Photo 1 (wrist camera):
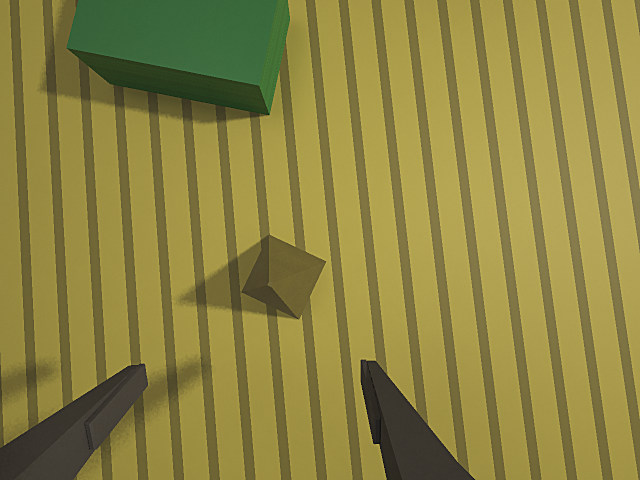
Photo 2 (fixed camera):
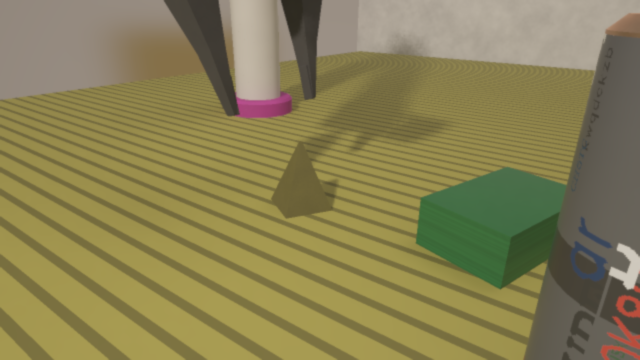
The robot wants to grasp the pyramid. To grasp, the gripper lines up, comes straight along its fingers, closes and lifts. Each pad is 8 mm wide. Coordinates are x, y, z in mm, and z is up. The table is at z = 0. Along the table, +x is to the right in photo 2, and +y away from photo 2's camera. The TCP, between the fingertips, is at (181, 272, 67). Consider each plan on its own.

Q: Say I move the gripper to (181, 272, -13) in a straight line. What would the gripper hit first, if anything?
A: The table

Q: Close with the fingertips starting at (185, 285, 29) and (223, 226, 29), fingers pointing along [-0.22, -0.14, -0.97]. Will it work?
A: Yes

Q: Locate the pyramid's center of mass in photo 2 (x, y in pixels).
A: (300, 188)

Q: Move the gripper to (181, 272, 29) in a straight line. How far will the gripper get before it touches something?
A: All the way

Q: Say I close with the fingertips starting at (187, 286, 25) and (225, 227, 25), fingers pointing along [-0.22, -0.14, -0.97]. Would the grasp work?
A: Yes.

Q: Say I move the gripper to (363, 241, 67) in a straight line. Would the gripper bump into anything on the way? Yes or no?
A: No

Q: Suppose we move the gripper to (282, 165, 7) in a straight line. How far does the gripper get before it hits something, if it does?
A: About 128 mm
